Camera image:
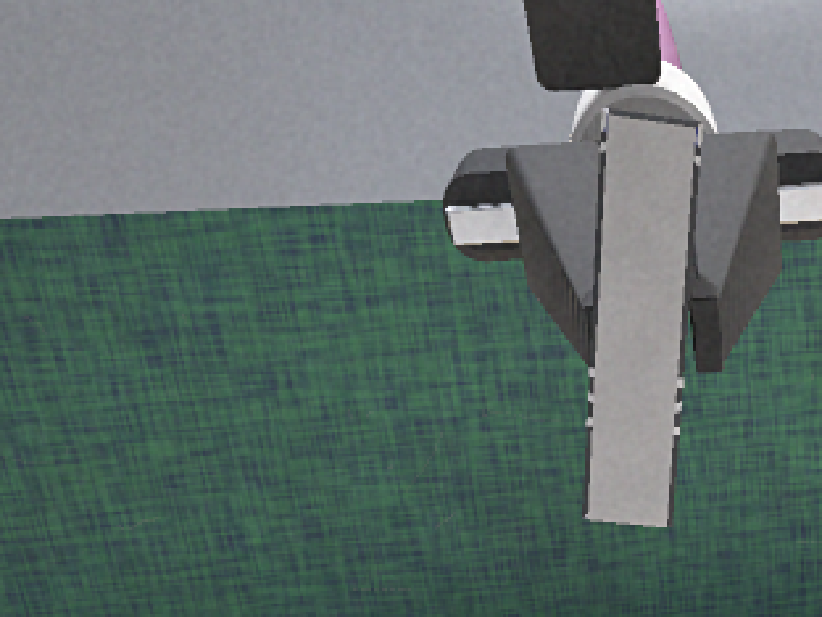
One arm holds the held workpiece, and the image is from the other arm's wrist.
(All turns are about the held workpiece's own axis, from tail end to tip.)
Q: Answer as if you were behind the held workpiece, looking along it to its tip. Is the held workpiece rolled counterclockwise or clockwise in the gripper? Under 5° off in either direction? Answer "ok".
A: Counterclockwise
